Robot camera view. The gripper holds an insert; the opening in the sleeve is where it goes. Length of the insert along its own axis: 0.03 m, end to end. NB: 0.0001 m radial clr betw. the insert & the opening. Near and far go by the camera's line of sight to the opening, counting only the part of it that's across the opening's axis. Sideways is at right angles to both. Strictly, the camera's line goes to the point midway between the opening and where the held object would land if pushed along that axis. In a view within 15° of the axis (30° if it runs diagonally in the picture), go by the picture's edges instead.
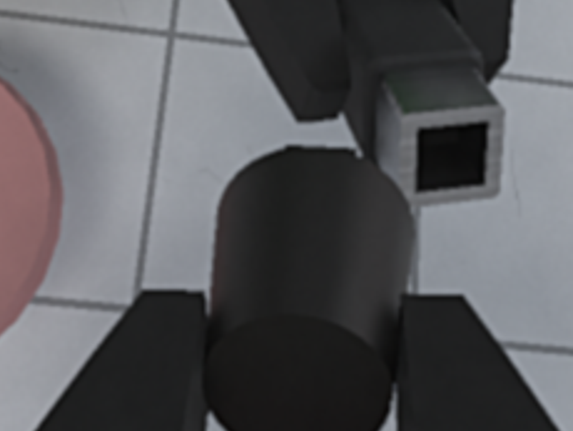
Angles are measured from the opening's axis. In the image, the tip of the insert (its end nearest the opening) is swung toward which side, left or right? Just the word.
right
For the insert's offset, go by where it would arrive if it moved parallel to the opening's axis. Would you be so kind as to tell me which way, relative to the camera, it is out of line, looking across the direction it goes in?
Toward the camera
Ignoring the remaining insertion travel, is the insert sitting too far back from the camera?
No.
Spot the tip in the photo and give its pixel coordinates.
(321, 175)
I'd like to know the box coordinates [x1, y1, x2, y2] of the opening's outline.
[416, 122, 487, 192]
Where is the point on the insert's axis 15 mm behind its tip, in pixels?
(310, 270)
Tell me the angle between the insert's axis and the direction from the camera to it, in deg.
35.8
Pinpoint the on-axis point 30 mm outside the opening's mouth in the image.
(564, 345)
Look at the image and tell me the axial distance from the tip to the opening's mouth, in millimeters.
1.3
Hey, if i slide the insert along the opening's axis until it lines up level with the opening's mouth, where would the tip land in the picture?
(318, 168)
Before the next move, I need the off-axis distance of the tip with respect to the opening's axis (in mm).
15.2
